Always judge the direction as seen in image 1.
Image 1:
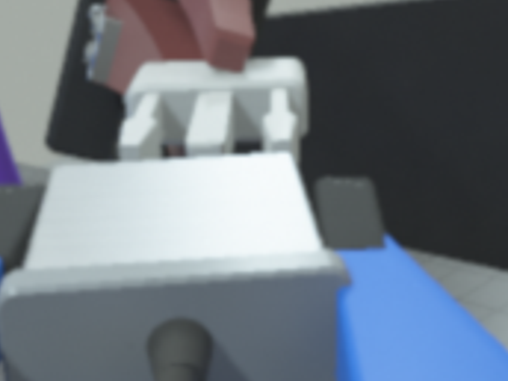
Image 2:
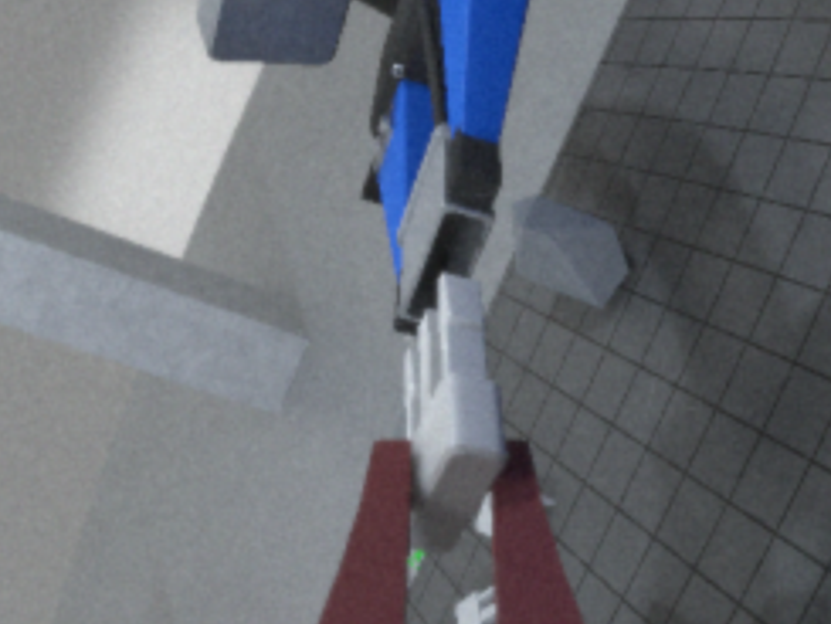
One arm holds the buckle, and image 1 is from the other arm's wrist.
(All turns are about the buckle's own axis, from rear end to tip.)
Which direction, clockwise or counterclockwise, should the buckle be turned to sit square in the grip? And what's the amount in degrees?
Clockwise, 19 degrees

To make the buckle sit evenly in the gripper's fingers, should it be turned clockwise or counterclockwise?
Clockwise
